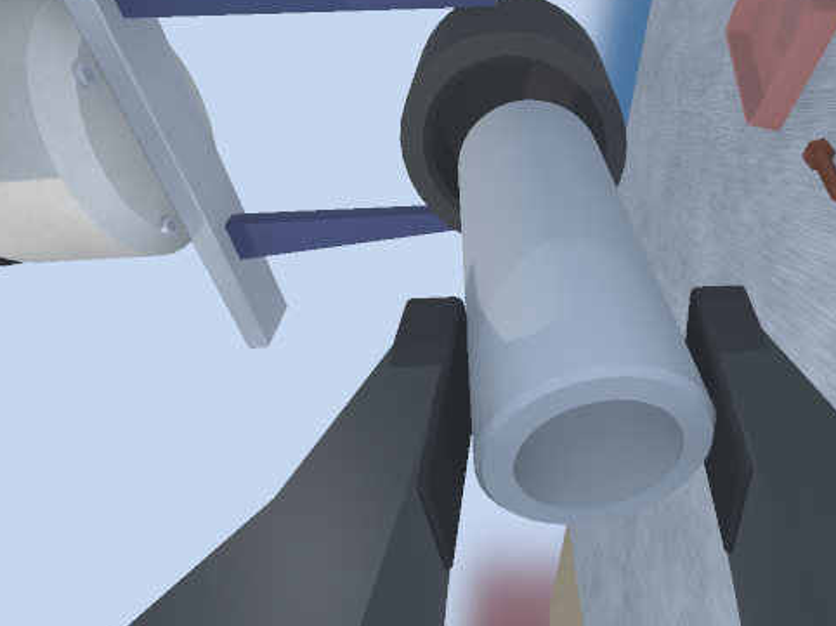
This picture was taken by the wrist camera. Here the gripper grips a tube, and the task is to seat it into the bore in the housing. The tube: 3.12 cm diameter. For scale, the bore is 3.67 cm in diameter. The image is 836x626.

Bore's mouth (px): [516, 152]
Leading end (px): [531, 171]
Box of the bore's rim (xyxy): [430, 64, 599, 226]
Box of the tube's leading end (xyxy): [458, 100, 600, 233]
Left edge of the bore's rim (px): [430, 154]
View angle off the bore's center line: 24°
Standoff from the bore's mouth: 3 mm
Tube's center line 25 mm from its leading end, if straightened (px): [535, 230]
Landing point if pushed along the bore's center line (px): [530, 166]

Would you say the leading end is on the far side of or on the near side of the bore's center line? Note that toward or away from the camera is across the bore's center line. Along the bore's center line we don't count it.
Far side

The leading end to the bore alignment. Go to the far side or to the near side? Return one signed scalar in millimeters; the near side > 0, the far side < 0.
3
